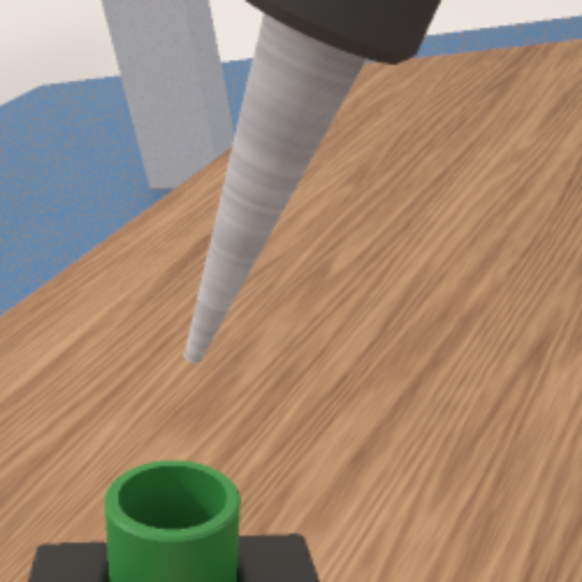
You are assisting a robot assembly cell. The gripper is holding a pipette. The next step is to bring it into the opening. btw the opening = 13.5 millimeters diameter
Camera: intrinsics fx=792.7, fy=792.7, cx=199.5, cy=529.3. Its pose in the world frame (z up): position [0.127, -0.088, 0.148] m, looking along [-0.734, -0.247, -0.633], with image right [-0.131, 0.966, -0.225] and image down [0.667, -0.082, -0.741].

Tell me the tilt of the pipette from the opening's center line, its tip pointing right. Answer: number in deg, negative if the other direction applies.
-18

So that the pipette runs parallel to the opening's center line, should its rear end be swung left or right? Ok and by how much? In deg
Left, 18°

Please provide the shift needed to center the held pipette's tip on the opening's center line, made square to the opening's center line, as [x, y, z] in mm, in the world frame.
[-0.2, -2.3, 0.5]

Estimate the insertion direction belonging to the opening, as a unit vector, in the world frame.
[0.07, -0.23, -0.97]

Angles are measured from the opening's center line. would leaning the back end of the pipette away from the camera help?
yes

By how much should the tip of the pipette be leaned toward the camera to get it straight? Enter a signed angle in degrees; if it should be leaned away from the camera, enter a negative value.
4°

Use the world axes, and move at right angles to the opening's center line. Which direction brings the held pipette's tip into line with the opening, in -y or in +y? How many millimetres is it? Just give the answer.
-y, 2.3 mm

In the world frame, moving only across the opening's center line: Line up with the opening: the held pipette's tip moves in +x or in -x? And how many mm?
-x, 0.2 mm

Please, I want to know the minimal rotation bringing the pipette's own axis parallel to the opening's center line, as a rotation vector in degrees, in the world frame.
[19, -1, 2]

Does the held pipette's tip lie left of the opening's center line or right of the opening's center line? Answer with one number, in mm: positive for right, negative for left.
2.3

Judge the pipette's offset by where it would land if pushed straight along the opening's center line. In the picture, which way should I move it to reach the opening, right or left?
left
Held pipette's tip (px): (192, 358)
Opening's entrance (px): (172, 495)
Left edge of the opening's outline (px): (117, 495)
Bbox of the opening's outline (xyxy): [117, 465, 226, 529]
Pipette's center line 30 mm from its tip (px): (306, 60)
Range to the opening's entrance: 9.8 cm
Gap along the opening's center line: 18.8 mm
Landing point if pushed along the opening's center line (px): (191, 498)
